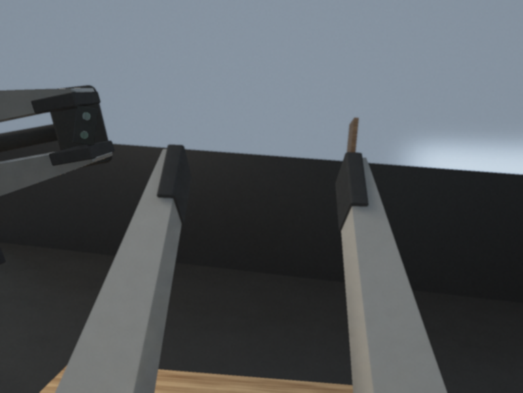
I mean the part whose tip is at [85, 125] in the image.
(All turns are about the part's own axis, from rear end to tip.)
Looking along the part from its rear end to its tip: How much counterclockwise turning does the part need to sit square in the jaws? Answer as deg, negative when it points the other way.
-21.8

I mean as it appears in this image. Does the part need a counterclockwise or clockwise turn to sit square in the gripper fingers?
Counterclockwise

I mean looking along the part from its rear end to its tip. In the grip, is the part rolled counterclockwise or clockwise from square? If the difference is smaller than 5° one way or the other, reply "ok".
Counterclockwise

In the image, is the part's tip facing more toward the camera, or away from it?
Toward

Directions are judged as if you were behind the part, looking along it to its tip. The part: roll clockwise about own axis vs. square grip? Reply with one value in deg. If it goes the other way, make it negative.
-21.8
